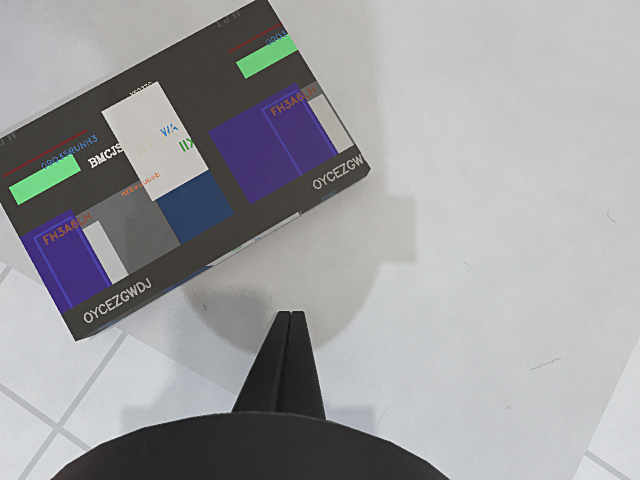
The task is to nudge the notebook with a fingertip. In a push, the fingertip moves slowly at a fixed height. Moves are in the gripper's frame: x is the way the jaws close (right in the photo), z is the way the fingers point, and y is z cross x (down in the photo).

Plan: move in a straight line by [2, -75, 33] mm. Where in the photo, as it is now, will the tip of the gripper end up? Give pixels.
[296, 119]

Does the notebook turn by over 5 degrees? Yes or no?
Yes

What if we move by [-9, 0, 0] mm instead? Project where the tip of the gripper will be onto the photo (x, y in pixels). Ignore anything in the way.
[267, 320]
